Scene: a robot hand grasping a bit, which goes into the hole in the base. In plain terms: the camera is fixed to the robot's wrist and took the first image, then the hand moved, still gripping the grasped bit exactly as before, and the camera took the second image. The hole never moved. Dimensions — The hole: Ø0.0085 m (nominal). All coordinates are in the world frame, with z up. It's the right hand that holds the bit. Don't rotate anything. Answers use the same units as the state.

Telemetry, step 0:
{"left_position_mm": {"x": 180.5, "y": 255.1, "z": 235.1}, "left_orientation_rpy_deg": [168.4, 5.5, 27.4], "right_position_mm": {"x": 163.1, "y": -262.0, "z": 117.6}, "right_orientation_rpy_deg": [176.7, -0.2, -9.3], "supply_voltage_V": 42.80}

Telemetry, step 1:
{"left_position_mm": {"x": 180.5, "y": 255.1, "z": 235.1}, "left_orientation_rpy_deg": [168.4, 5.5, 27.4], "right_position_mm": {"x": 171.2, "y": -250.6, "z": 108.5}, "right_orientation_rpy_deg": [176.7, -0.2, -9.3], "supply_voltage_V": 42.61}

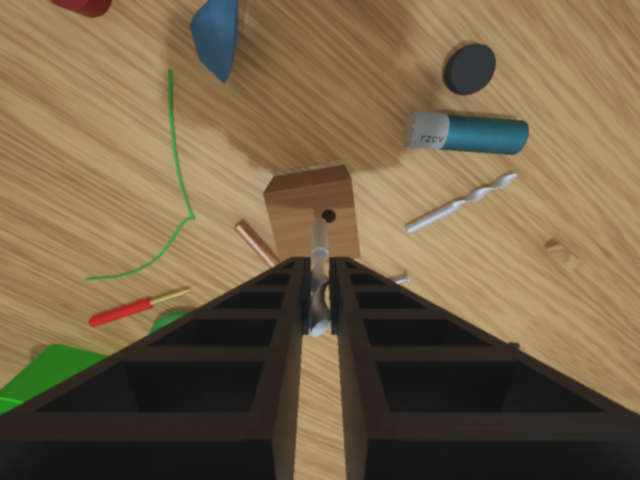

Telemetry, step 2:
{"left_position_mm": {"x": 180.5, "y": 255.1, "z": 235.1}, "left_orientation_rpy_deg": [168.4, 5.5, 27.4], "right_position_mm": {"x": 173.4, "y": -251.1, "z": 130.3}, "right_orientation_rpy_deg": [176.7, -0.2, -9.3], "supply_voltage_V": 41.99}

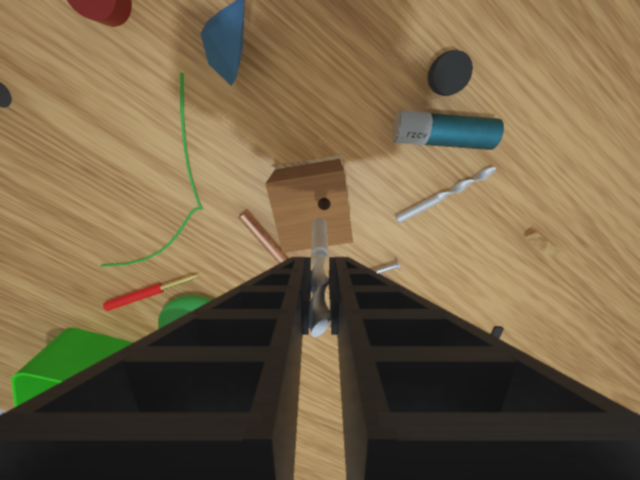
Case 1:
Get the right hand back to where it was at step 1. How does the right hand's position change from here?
{"x": -2.2, "y": 0.5, "z": -21.8}
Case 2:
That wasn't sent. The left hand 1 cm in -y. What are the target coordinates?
{"x": 180.5, "y": 245.1, "z": 235.1}
